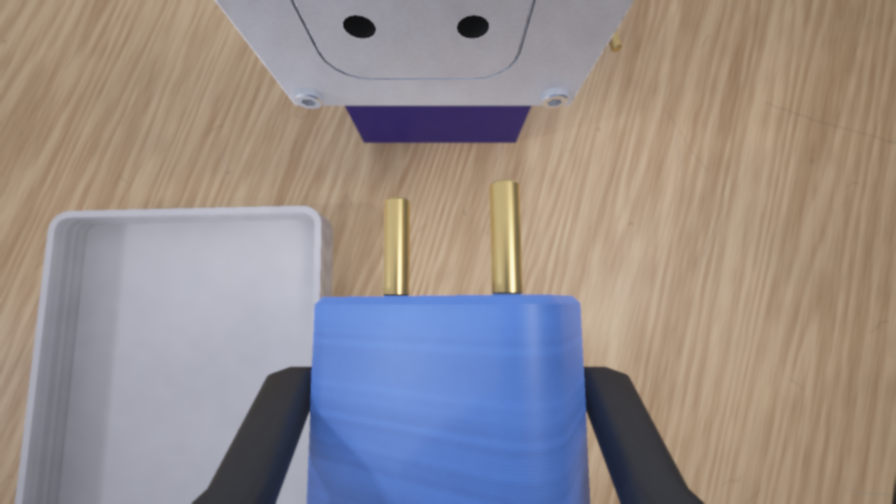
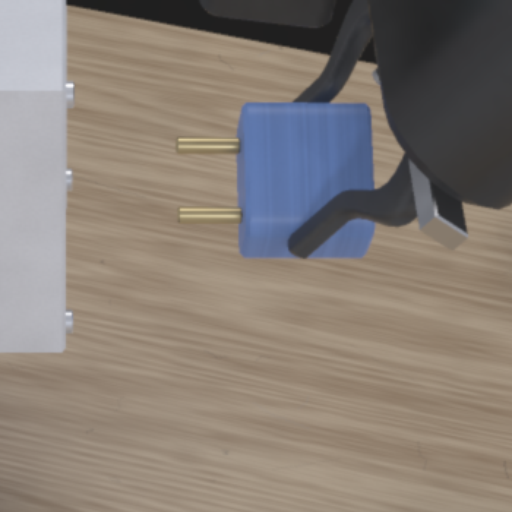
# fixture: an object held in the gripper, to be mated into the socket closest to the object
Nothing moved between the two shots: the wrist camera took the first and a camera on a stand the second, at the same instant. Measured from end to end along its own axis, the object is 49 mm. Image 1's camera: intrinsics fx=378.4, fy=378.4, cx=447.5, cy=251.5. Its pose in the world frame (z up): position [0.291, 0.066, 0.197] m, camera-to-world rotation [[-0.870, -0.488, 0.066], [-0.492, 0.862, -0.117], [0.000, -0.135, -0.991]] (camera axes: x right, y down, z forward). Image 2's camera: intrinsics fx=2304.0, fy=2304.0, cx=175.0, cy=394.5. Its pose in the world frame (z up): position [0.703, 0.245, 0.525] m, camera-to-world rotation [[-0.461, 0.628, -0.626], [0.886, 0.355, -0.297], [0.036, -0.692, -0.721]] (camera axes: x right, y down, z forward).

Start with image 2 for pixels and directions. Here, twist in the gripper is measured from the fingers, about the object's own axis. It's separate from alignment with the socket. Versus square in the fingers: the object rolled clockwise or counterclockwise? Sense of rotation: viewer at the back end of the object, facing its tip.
counterclockwise
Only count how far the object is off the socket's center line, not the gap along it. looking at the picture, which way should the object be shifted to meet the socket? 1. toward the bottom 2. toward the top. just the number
1
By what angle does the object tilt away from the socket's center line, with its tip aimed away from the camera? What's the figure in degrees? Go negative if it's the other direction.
-0.4
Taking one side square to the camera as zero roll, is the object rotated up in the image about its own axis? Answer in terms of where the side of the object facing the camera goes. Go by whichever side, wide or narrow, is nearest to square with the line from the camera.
yes
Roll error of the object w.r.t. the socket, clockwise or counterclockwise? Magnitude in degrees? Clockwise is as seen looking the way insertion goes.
27.9 degrees counterclockwise
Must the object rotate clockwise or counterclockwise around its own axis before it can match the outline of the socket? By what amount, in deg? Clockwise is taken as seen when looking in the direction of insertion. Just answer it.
27.9 degrees clockwise
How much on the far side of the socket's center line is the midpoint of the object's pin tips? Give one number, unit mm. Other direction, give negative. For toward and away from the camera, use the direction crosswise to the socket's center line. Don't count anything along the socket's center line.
4.0
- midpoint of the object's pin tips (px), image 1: (446, 191)
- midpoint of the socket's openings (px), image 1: (416, 27)
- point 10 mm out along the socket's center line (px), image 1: (415, 82)
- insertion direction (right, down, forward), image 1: [0.00, -0.99, 0.13]
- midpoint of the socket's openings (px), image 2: (65, 192)
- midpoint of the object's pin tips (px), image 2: (176, 180)
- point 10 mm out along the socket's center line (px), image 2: (105, 192)
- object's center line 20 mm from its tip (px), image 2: (254, 180)
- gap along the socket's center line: 28.3 mm
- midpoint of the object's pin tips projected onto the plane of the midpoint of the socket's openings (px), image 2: (65, 179)
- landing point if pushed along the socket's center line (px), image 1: (447, 28)
